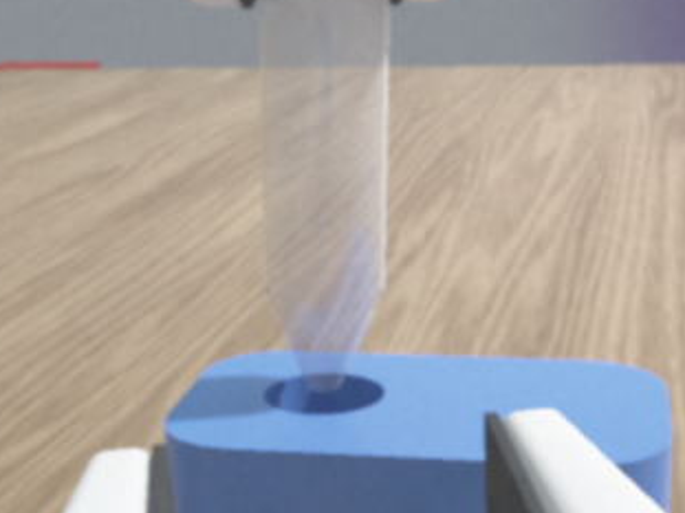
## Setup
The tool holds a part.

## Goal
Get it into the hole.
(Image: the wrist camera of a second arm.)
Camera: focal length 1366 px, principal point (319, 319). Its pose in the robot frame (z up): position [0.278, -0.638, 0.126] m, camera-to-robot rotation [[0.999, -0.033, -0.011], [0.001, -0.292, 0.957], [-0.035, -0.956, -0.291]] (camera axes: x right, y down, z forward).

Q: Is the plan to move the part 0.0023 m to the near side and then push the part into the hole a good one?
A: Not yet. Swing the part's top 2 deg left, pivoting on its leading end. Then make that move, and slide it straight in.

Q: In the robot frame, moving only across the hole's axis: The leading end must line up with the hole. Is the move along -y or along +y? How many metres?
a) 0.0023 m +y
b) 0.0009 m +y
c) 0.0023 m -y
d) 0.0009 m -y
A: c

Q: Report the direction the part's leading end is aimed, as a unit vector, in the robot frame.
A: [-0.04, 0.01, -1.00]

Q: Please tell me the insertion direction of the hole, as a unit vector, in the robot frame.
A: [0.00, 0.00, -1.00]

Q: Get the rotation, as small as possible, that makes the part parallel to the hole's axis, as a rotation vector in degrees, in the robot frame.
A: [-1, -2, 0]

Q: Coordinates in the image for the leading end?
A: (323, 386)

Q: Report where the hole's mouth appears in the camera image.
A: (324, 393)

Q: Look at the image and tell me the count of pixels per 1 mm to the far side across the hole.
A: 2.2

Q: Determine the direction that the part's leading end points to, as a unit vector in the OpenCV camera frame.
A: [0.00, 0.95, 0.30]

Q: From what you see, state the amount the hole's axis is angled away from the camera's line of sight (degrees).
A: 70 deg

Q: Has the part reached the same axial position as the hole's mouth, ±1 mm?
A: yes

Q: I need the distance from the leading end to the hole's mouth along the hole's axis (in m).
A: 0.0002 m

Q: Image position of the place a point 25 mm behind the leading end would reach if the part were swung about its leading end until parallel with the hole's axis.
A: (318, 231)

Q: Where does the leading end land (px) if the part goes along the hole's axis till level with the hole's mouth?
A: (323, 388)
